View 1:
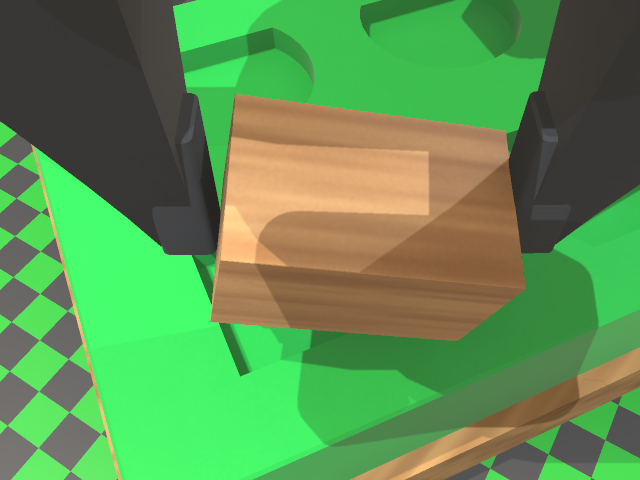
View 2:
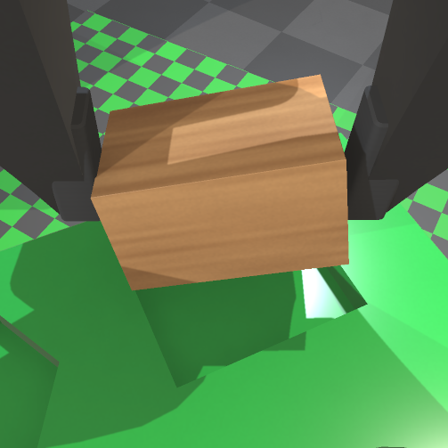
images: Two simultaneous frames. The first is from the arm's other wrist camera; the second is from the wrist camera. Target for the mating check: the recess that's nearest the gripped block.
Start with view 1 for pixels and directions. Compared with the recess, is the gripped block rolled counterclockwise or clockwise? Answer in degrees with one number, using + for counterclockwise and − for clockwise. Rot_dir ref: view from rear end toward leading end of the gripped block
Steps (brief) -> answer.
Across its leading end, its midline runs from (216, 247) to (451, 270)
Matched to the recess, that would run from (223, 295) to (439, 227)
So it's rolled about 24° clockwise
=> -24

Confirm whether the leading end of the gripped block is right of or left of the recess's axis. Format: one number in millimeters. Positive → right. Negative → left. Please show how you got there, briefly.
Leading end at (337, 259), recess at (322, 270)
Gap along the axis ≈ 14.0 mm
Pushed straight in, it lands at (336, 298)
Its miss has a component of 14.4 px right
Scale that way ≈ 4.86 px/mm
Offset = 14.4 / 4.86 = 3.0 mm
=> 3.0

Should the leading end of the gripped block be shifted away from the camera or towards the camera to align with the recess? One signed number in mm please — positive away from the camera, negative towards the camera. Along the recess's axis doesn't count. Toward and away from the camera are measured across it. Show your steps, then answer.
View 1: leading end at (337, 259), recess at (322, 270)
View 2: leading end at (234, 229), recess at (244, 286)
Let g be the gap along the axis, d the offset away from view 1's camera, and s the offset to the right in view 1
s ≈ 3.0 mm
In view 1 it looks 2.0 mm out along the axis: 0.55 g + 0.83 d - 0.02 s = 2.0
In view 2 it looks 12.2 mm out along the axis: 0.49 g - 0.86 d - 0.14 s = 12.2
Solving: g = 13.9 mm, d = -6.7 mm
=> 6.7

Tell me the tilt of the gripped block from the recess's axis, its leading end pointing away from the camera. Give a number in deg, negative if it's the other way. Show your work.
Leading end at (337, 259)
20 mm back along its center line: (365, 209)
If it were straight, that would be at (340, 189)
The difference has a component of 16.6 px towards the camera
At about 4.82 px/mm, that's 16.6 / 4.82 = 3.4 mm
Its rear end leans asin(3.4 / 20) = 10° that way, so its leading end points away from the camera
=> 10
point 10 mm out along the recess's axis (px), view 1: (322, 242)
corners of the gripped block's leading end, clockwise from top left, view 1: (222, 180), (446, 206), (457, 341), (210, 322)
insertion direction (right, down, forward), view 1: [0.00, 0.59, 0.81]
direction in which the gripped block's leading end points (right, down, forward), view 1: [-0.20, 0.42, 0.88]
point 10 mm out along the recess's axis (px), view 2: (247, 265)
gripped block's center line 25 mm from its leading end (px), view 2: (214, 139)
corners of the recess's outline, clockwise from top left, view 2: (126, 270), (298, 205), (367, 304), (176, 387)
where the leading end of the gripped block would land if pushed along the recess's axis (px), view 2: (231, 261)
